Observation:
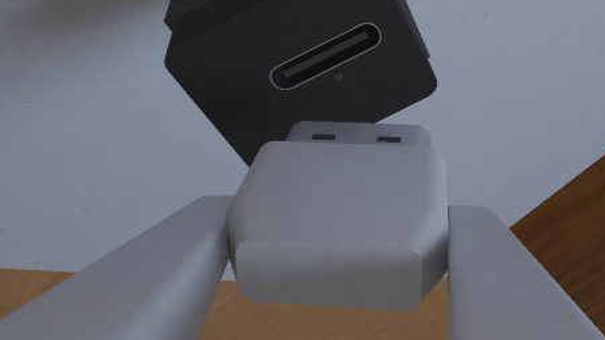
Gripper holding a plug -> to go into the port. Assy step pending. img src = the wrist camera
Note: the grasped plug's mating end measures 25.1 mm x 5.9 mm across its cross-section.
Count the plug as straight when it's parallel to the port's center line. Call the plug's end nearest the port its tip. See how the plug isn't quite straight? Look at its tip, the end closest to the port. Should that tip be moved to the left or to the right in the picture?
Left
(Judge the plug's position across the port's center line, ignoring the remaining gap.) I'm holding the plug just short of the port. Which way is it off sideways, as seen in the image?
Right.
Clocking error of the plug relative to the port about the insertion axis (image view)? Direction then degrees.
CW 25.6 deg
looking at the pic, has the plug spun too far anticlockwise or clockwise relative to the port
clockwise
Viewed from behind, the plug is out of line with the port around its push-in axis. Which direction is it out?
Clockwise
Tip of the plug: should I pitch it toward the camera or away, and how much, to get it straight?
Toward, 13.6°
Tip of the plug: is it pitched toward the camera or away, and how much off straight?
Away, 13.6°
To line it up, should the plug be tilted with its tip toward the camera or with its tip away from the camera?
Tilt it 13.6° with its tip toward the camera.
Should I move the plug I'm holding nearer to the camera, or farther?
I should move it nearer.
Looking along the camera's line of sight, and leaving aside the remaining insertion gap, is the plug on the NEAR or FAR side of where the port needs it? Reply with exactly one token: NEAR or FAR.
FAR
